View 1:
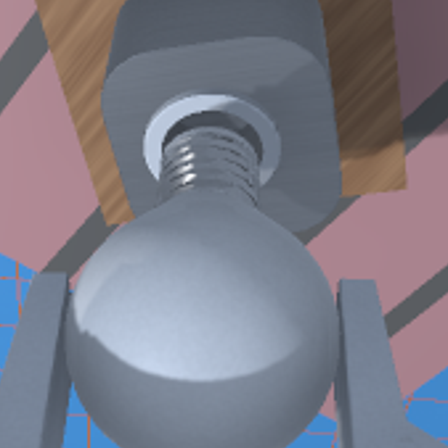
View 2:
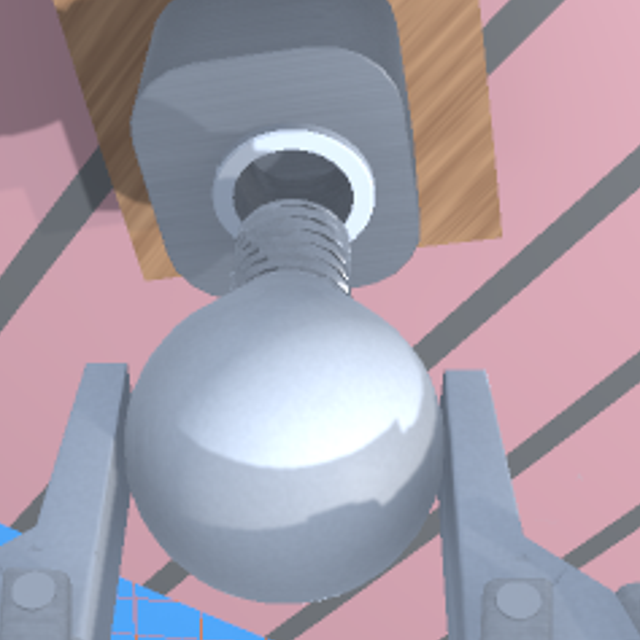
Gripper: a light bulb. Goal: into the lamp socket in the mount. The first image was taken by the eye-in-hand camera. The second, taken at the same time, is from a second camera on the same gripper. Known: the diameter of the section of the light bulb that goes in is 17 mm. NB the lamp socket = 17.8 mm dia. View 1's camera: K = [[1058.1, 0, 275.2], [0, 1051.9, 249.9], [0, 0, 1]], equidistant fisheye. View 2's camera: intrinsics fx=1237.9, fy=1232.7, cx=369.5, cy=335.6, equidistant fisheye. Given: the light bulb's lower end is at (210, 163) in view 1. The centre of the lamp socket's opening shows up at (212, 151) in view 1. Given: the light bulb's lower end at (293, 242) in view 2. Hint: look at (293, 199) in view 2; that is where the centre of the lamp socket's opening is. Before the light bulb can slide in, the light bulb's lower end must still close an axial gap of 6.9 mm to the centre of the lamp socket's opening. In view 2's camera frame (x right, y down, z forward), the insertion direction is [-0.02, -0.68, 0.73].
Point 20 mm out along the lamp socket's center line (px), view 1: (208, 227)
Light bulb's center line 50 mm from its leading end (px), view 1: (200, 396)
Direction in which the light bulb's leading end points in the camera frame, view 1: [-0.02, -0.69, 0.73]
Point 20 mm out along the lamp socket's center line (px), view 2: (288, 287)
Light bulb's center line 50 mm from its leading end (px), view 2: (281, 512)
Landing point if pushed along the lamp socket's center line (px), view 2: (294, 213)
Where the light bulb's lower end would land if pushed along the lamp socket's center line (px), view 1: (211, 139)

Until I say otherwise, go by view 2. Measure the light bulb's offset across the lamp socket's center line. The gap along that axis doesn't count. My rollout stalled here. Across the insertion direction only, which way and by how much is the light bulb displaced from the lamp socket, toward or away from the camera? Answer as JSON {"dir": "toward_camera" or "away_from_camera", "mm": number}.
{"dir": "away_from_camera", "mm": 2.7}

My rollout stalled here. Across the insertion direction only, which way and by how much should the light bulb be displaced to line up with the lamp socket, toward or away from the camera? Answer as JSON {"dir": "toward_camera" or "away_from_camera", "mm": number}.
{"dir": "toward_camera", "mm": 2.7}

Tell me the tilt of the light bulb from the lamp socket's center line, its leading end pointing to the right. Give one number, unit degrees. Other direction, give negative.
0

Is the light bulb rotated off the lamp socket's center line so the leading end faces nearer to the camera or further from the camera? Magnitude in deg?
0 deg

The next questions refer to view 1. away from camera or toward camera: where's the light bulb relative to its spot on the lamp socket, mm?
toward camera, 2.7 mm

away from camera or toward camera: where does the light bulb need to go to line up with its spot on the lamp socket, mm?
away from camera, 2.7 mm
